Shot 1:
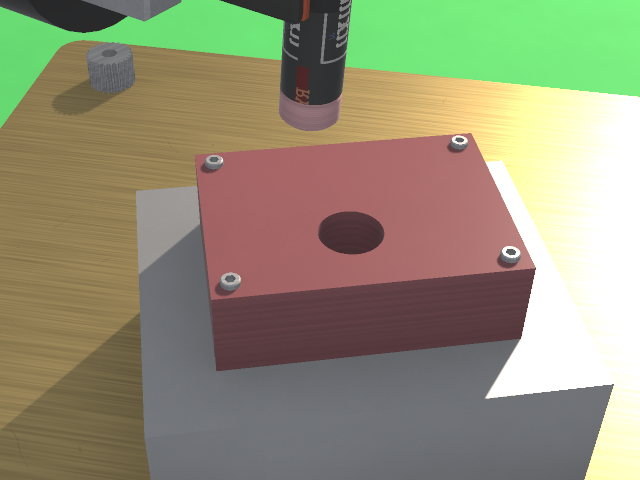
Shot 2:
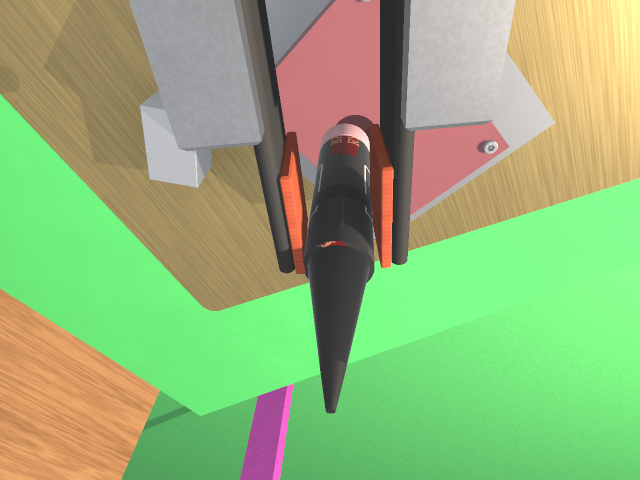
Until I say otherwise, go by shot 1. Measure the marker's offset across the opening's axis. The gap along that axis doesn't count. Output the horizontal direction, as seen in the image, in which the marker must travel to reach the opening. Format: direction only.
right
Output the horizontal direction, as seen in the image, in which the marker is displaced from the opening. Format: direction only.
left
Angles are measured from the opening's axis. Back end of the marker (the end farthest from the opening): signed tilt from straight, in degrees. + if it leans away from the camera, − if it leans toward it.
-2°
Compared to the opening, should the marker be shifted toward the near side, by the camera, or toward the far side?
Toward the near side, 4.1 mm.
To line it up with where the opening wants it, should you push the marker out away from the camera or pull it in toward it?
Pull in
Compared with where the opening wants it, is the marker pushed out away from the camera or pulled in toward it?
Pushed out
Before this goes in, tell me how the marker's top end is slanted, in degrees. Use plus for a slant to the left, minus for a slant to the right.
-3°
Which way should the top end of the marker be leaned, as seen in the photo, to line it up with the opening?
Left
